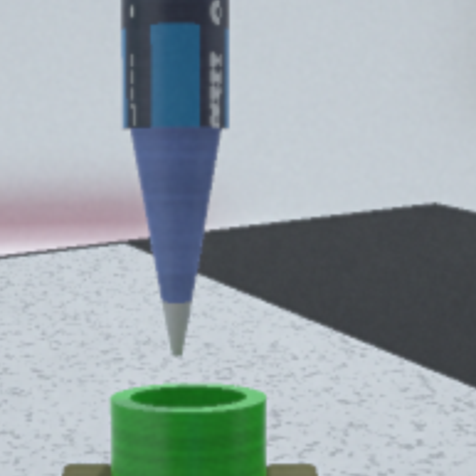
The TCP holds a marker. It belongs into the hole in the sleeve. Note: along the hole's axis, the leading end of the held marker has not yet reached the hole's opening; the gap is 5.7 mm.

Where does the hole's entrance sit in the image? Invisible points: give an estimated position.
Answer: (188, 396)
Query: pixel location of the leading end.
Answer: (177, 356)
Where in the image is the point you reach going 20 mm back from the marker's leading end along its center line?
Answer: (176, 198)
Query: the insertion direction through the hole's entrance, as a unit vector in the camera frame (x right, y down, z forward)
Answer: [0.01, 0.99, 0.13]
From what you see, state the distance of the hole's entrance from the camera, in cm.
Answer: 13.3 cm
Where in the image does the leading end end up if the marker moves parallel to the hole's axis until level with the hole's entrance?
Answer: (177, 399)
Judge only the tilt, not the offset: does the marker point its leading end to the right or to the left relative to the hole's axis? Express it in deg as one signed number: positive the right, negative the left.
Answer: -0.4
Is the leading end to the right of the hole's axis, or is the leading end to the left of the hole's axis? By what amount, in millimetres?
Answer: left, 1.4 mm
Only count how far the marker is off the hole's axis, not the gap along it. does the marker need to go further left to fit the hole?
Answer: no
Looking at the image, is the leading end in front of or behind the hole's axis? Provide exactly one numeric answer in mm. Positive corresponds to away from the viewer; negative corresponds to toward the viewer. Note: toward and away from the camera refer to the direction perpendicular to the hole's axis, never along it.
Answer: -2.1
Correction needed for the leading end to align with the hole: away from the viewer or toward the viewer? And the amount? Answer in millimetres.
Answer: away, 2.1 mm
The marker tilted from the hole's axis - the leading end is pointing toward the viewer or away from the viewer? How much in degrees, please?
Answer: away, 2.6°
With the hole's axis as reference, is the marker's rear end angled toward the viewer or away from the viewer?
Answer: toward
